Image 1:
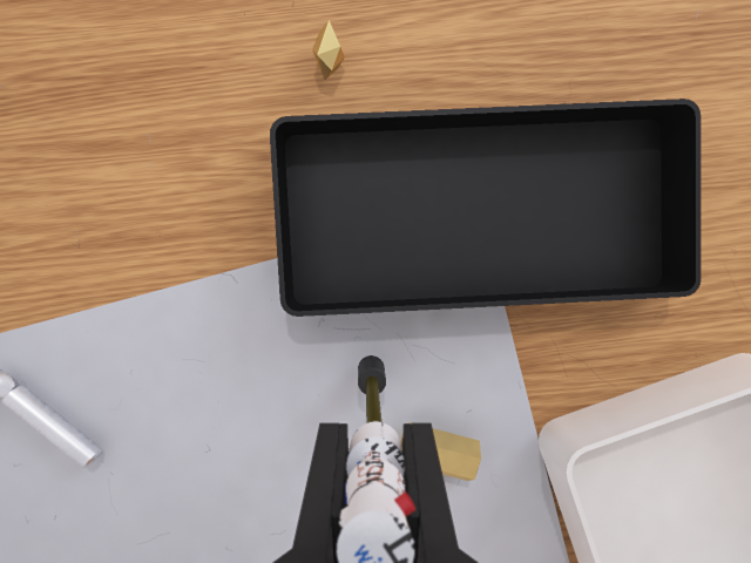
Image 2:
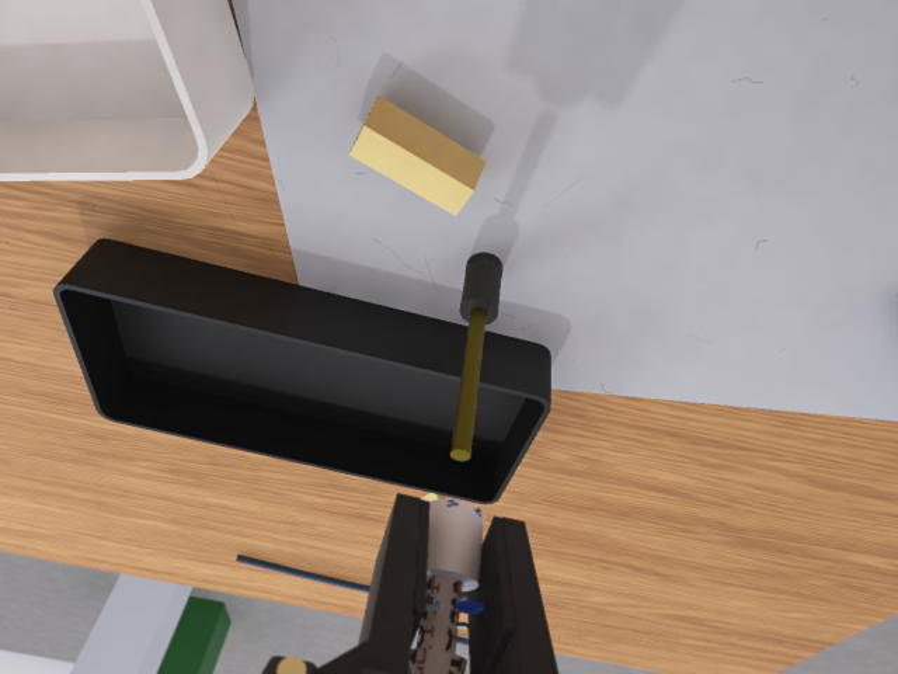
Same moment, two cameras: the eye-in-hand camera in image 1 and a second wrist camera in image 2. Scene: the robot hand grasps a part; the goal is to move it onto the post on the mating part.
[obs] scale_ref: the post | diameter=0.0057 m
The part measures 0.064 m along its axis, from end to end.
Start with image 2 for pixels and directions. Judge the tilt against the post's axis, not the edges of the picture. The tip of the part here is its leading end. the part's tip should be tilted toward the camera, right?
no
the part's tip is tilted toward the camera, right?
yes
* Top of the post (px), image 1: (374, 427)
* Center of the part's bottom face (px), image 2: (453, 511)
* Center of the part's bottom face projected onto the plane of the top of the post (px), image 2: (460, 455)
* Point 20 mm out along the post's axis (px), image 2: (452, 521)
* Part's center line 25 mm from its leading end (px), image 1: (375, 475)
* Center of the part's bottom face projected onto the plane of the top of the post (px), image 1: (374, 427)
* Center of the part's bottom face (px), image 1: (375, 447)
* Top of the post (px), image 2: (460, 455)
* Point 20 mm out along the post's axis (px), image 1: (375, 450)
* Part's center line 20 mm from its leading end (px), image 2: (443, 591)
